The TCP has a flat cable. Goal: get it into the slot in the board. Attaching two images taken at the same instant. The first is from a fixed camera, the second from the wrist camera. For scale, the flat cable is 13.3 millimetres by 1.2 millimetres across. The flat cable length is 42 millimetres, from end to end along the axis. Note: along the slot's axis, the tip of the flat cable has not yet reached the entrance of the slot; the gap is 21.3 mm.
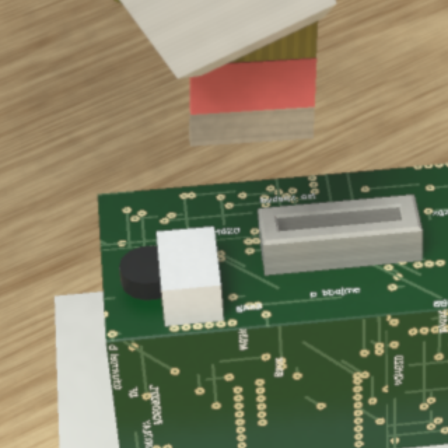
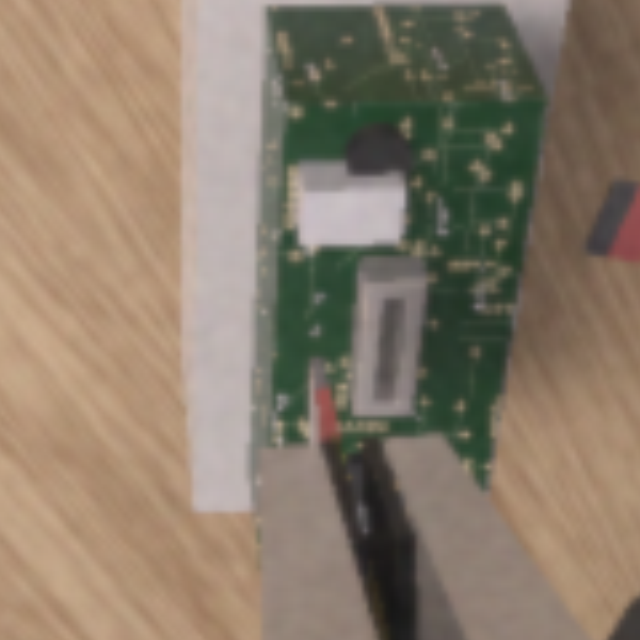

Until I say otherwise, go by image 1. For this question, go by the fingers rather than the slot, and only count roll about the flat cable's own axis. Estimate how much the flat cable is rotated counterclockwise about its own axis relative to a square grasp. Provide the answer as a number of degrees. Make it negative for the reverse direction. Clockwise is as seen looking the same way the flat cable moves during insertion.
0
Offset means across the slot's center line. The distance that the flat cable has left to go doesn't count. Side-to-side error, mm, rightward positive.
-9.5 mm
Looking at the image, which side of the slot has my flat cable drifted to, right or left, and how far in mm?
Left, 9.5 mm
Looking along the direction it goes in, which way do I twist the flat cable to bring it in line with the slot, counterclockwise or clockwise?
Twist it 4° clockwise.
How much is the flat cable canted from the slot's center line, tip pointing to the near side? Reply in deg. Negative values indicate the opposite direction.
4
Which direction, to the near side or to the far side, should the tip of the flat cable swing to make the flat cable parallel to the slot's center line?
Far side
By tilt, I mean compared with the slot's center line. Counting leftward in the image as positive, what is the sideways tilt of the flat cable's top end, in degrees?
-4°
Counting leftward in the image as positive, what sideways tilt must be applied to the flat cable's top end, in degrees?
4°
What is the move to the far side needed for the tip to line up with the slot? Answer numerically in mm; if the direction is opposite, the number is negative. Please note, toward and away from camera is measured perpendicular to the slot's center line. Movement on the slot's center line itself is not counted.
12.1
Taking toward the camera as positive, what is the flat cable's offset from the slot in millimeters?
12.1 mm
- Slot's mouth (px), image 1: (339, 217)
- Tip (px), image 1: (251, 139)
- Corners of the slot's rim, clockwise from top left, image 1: (277, 216), (399, 205), (402, 218), (279, 229)
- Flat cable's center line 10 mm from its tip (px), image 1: (253, 59)
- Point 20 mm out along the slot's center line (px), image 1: (335, 79)
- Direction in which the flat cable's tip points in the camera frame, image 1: [-0.07, 0.78, 0.62]
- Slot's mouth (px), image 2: (390, 352)
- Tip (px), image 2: (315, 408)
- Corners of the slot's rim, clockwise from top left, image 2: (384, 299), (407, 298), (396, 403), (374, 403)
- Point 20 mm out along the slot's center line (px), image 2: (420, 476)
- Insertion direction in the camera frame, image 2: [-0.06, -0.60, 0.80]
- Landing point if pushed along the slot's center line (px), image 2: (292, 278)
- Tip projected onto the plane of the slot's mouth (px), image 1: (260, 288)
